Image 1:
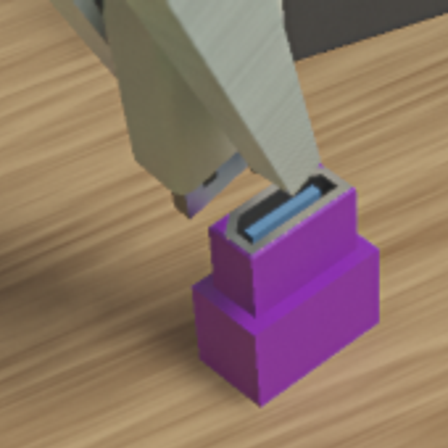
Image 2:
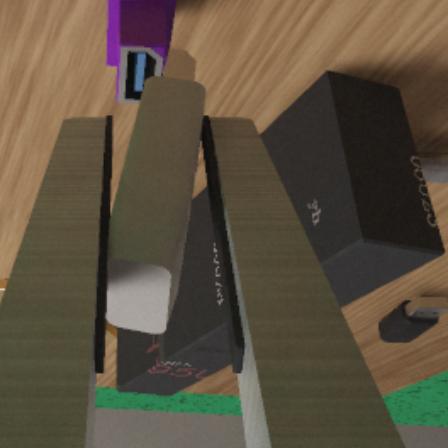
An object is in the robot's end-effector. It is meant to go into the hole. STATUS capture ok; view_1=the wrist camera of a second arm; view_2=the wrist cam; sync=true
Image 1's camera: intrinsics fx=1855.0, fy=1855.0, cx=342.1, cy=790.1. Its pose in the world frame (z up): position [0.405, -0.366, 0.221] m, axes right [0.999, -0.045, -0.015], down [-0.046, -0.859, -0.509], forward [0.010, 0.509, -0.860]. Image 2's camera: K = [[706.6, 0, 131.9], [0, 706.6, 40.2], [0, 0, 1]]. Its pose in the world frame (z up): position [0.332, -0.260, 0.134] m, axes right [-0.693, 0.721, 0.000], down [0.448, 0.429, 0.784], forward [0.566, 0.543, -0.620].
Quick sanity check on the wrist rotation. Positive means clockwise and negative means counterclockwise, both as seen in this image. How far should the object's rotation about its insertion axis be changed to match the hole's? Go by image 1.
2.6°
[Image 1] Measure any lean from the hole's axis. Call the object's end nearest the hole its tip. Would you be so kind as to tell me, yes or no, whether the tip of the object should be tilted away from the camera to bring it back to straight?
No
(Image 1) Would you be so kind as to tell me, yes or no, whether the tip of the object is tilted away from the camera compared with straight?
Yes
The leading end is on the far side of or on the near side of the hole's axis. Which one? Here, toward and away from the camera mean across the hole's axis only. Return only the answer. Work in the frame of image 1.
Far side
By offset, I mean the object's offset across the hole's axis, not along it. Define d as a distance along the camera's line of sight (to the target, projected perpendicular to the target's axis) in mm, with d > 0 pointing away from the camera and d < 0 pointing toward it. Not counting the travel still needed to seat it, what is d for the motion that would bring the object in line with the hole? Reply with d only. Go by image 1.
-2.2
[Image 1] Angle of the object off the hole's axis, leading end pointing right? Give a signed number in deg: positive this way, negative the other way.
1.3
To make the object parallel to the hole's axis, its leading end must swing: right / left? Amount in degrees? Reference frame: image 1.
Left, 1.3°
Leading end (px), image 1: (217, 172)
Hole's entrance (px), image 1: (282, 205)
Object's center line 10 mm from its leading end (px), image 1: (210, 122)
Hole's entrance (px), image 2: (140, 76)
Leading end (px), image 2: (180, 80)
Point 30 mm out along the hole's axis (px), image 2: (141, 242)
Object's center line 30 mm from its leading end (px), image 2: (150, 231)
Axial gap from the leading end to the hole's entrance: 0.0038 m
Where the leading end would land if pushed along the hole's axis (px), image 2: (179, 62)
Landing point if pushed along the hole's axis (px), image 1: (220, 196)
